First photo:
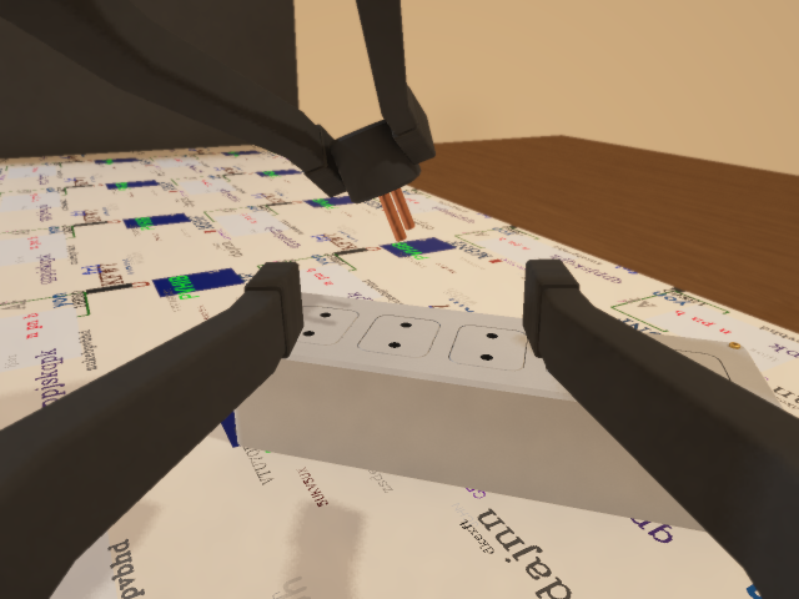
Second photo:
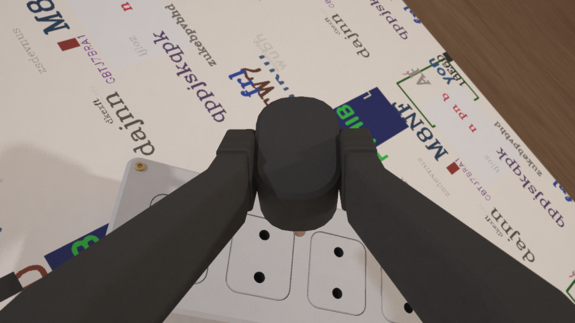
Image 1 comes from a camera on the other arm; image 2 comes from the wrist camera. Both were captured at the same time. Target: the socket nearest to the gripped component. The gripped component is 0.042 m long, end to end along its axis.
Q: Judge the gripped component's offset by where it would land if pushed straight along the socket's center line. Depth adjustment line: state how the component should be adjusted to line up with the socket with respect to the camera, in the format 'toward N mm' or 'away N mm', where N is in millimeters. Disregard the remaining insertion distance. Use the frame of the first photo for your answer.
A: toward 5.3 mm
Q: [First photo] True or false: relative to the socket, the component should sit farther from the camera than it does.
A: False
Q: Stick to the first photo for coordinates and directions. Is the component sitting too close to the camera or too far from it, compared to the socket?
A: Too far
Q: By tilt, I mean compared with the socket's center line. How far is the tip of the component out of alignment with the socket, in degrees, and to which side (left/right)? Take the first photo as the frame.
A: 23 degrees, right
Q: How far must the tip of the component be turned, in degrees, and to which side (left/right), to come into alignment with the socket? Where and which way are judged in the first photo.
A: 23 degrees, left
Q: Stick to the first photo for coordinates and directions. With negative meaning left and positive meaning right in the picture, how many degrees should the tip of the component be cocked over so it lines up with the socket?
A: -23°
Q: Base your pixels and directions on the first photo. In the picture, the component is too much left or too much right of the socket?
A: Too much right
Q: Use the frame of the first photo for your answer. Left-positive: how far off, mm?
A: -1.5 mm
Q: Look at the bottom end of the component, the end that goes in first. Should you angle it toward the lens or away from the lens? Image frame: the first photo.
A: away
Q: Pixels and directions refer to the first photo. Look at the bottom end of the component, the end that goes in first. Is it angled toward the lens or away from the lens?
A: toward
